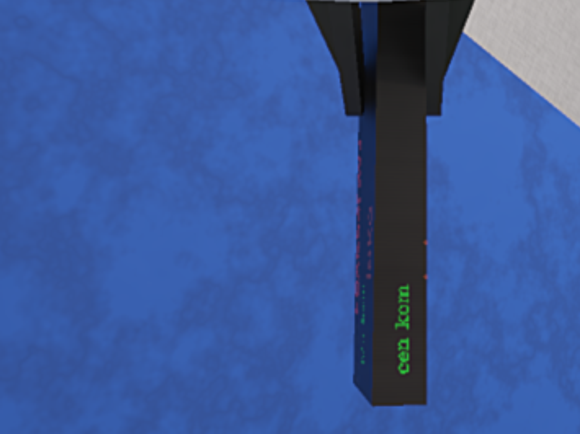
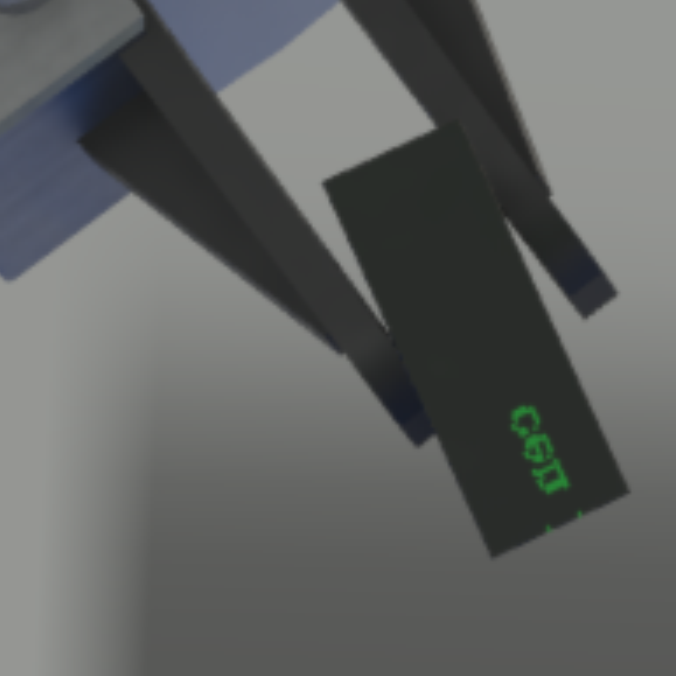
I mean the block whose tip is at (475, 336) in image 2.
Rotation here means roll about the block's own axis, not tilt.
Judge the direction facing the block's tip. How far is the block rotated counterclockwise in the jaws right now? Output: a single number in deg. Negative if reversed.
-12
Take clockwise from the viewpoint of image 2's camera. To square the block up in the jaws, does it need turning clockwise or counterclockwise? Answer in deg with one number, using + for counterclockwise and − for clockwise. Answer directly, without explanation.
12
